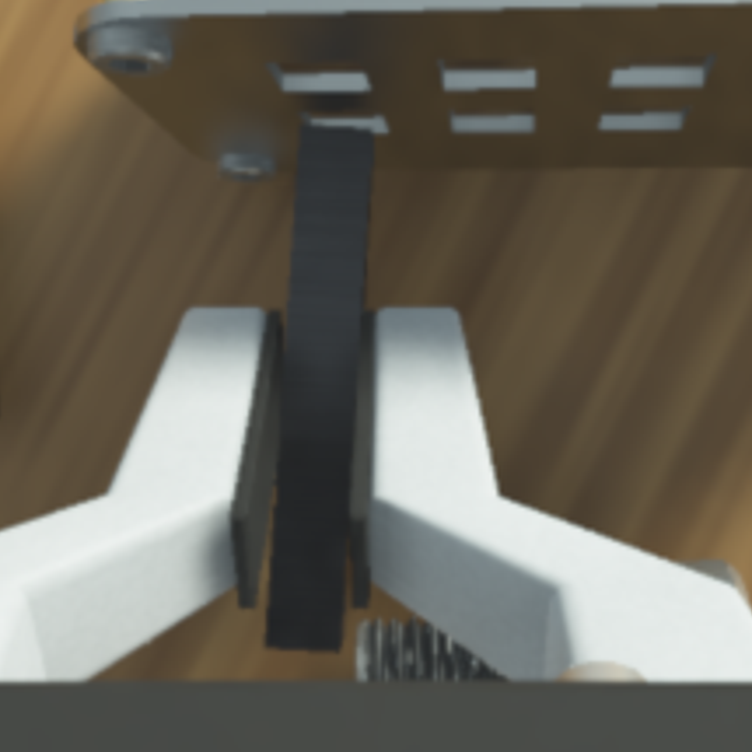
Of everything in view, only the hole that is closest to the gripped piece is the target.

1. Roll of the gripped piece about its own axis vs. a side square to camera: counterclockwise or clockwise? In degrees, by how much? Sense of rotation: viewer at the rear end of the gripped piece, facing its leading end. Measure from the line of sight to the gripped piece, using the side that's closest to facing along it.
4° counterclockwise

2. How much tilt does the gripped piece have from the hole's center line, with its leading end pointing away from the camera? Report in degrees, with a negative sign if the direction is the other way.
0
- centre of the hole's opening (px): (344, 122)
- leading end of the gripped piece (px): (338, 135)
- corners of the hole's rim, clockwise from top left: (297, 111), (379, 110), (388, 132), (311, 133)
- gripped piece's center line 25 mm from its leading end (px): (322, 383)
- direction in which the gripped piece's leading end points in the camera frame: [0.06, -0.99, 0.10]
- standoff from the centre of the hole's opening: 1.3 mm
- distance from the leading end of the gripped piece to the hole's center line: 0.6 mm
